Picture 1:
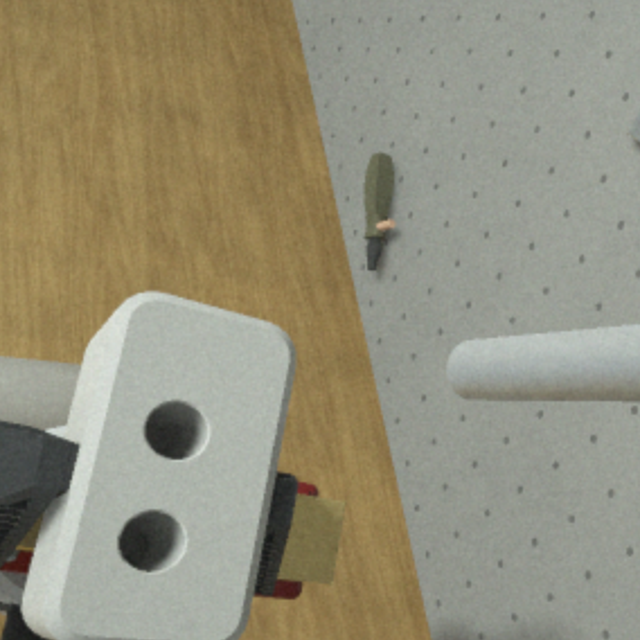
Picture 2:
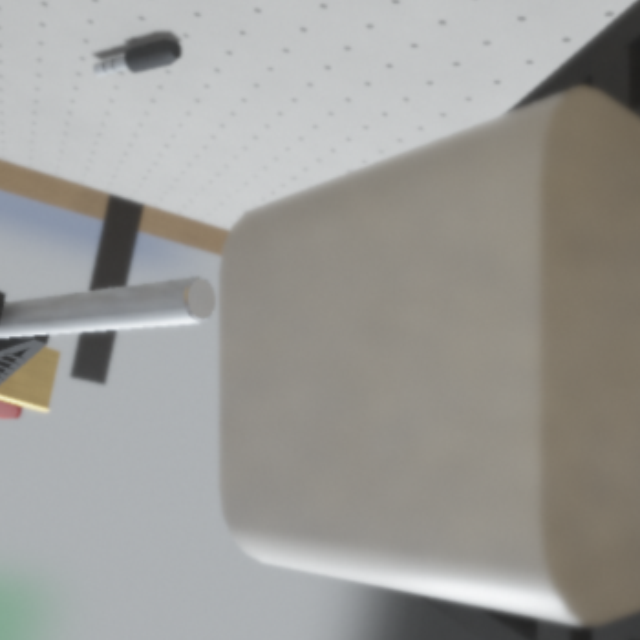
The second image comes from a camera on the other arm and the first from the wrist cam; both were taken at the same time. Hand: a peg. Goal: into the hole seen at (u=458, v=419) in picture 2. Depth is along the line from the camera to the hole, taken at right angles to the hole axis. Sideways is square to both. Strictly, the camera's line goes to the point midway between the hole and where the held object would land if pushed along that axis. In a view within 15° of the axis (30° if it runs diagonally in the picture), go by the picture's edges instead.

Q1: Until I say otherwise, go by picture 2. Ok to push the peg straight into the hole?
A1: No. Tilt the peg's rear end 4° down in the image and 8° away from the camera, pivoting on its tip. Shift the peg 22.8 mm down in the image and 10.2 mm toward the camera. Then guide it straight in.
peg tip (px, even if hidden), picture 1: (471, 370)
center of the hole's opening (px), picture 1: (177, 430)
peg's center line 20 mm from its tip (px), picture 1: (553, 366)
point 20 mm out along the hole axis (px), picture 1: (208, 414)
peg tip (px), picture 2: (202, 299)
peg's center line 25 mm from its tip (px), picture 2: (119, 307)
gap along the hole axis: 60.9 mm
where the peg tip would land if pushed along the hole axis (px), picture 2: (485, 229)
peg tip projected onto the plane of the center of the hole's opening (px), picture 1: (315, 427)
